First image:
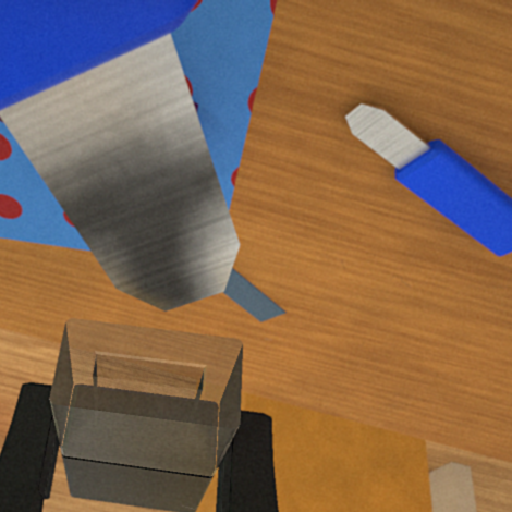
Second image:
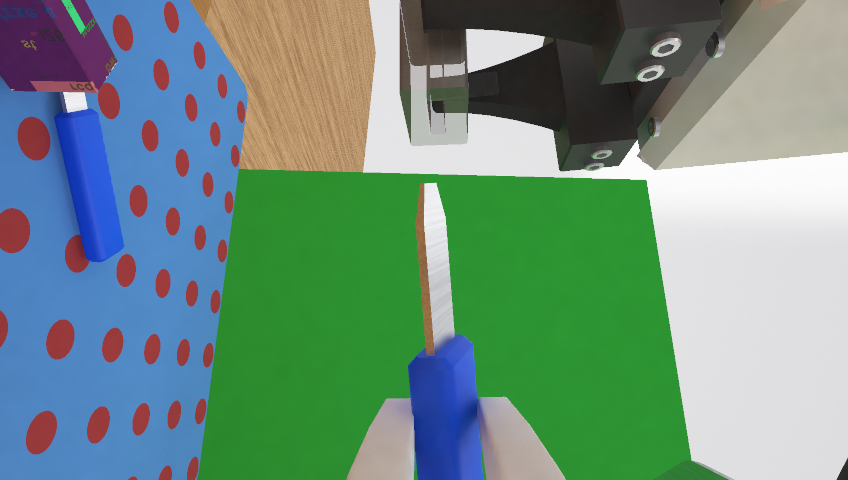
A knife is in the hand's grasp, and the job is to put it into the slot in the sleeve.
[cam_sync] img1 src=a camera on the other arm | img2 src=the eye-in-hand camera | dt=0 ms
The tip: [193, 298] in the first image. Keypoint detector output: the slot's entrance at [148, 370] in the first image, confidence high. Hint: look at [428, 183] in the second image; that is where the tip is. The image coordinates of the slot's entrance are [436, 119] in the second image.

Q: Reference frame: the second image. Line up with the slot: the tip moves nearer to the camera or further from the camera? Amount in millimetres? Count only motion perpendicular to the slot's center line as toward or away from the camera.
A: further, 4.2 mm
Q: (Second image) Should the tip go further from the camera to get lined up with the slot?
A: yes
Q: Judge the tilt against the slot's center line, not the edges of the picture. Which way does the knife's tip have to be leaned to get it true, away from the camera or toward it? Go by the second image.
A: Away
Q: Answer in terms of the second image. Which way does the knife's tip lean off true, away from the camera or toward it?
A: Toward
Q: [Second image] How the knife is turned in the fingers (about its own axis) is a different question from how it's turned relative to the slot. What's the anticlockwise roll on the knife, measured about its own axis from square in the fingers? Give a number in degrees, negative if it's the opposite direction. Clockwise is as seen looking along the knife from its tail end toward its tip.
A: 20
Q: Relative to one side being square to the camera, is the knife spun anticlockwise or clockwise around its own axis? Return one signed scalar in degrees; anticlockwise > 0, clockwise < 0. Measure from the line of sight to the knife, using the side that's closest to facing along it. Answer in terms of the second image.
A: 20
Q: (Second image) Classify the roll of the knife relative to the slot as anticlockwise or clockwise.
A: anticlockwise
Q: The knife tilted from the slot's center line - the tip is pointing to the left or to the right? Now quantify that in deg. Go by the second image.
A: left, 4 deg
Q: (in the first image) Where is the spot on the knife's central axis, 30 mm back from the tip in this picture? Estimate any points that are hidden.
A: [99, 107]
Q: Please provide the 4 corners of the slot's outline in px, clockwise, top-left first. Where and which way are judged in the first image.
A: [96, 353], [204, 366], [203, 388], [92, 374]
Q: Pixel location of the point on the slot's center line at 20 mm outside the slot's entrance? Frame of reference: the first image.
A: [158, 293]
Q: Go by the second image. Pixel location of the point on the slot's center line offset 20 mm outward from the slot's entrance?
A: [438, 202]
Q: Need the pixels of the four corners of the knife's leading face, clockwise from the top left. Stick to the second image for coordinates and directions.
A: [420, 183], [424, 183], [436, 182], [432, 183]
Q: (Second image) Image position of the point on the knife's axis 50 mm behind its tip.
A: [446, 409]
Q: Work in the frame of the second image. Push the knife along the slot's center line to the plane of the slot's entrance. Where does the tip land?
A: [427, 110]
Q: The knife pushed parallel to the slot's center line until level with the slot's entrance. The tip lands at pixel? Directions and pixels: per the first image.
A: [179, 363]
